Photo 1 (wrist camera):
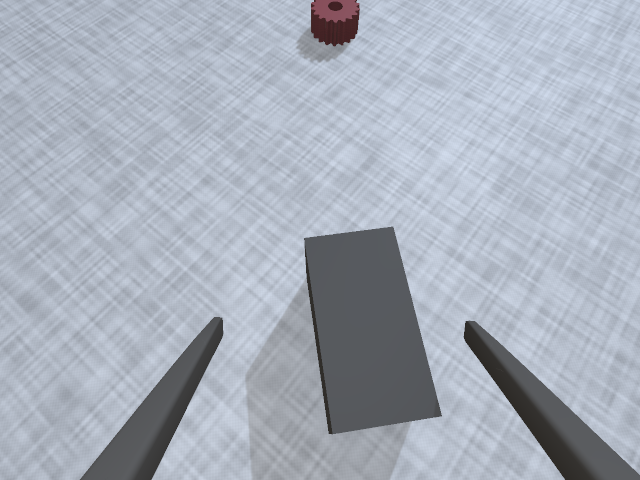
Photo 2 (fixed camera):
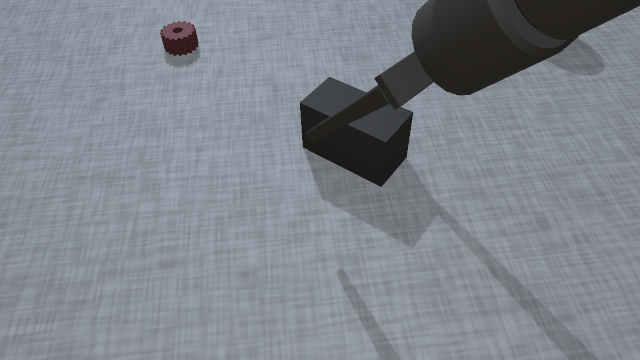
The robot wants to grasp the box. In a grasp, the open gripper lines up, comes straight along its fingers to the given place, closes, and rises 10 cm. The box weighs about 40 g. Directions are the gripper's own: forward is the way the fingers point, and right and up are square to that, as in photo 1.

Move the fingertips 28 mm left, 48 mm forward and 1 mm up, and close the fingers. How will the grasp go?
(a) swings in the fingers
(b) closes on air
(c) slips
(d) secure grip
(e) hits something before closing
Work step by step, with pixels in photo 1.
Open fingertips: [189, 278] and [374, 281]
Their height above the table: 24 mm
Way in: a finger hits the box at [390, 319].
Answer: e
